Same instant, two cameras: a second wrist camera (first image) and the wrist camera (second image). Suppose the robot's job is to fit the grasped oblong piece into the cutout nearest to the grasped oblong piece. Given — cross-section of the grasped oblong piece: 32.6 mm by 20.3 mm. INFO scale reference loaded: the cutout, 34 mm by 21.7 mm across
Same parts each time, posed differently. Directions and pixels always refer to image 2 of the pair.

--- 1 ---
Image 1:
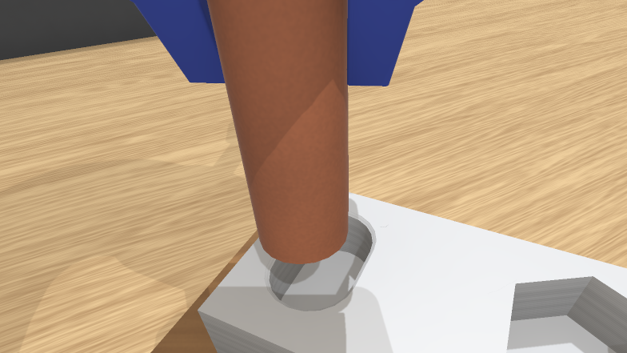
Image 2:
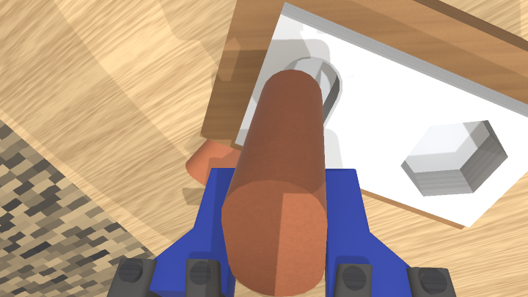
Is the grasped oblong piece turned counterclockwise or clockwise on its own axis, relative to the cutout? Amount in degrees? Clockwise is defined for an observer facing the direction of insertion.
Counterclockwise, 22.8°

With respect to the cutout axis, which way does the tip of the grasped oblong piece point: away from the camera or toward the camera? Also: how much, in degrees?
Away, 1.6°

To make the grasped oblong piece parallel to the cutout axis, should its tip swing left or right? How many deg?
Left, 0.3°

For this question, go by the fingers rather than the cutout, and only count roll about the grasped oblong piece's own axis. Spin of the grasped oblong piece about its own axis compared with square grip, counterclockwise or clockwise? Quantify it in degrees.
0.0°

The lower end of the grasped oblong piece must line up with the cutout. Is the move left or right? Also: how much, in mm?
Right, 4 mm
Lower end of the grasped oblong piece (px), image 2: (291, 116)
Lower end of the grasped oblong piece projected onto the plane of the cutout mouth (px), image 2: (293, 100)

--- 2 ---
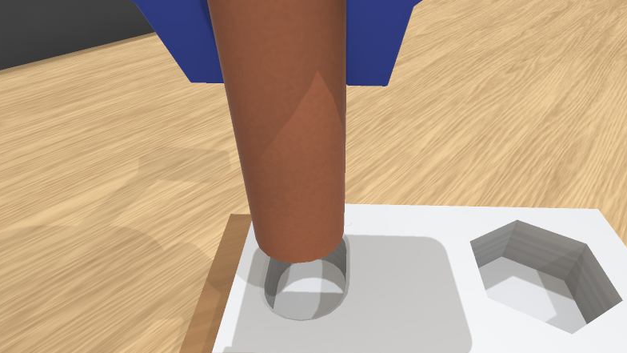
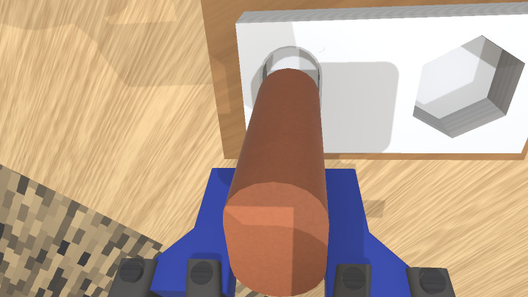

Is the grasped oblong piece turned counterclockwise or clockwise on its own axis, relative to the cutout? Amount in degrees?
0.0°

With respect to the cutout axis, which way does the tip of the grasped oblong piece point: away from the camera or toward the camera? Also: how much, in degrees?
0.0°

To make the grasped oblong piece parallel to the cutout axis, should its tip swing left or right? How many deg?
0.0°

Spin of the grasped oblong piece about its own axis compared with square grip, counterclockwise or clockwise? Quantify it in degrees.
0.0°

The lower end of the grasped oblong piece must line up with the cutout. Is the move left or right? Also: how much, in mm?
0 mm
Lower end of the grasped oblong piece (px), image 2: (288, 115)
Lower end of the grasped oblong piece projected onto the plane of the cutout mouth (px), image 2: (290, 93)

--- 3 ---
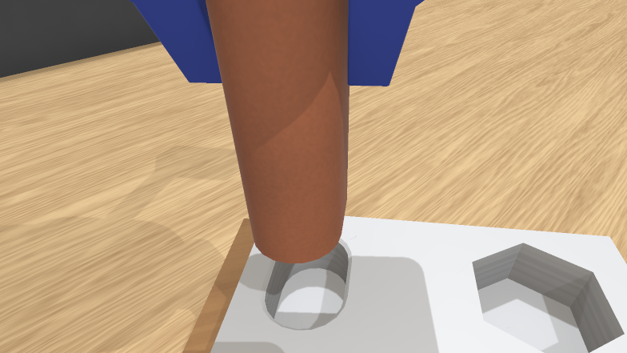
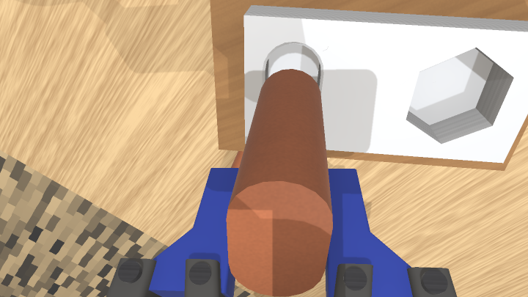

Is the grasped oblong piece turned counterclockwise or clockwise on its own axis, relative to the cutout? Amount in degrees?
0.0°

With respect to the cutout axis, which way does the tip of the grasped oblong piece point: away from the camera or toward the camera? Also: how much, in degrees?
0.0°

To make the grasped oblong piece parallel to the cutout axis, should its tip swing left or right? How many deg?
Right, 0.1°

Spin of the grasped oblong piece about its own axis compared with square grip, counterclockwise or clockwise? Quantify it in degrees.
Clockwise, 4.9°

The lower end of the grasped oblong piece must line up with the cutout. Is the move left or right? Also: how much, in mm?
0 mm
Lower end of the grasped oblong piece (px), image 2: (289, 116)
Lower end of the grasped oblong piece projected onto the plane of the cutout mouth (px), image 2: (291, 90)
